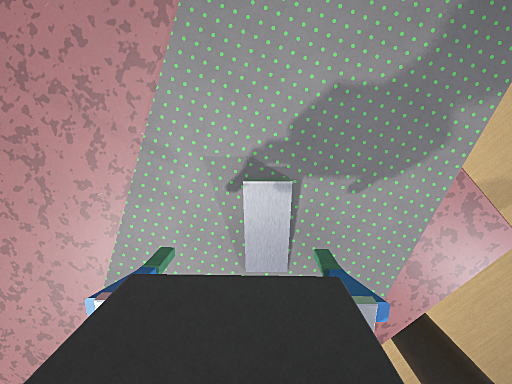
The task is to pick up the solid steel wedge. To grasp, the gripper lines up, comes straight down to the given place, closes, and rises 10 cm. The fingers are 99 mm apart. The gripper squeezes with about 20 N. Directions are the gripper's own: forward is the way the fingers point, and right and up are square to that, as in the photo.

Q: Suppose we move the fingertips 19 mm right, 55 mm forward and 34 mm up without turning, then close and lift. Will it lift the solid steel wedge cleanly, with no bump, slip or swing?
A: Yes.

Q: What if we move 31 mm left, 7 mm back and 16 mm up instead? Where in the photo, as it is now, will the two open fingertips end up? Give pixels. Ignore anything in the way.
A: (123, 234) and (270, 235)

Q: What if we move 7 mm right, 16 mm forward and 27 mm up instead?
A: (189, 208) and (319, 210)

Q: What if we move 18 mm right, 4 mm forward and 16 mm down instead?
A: (202, 268) and (335, 270)
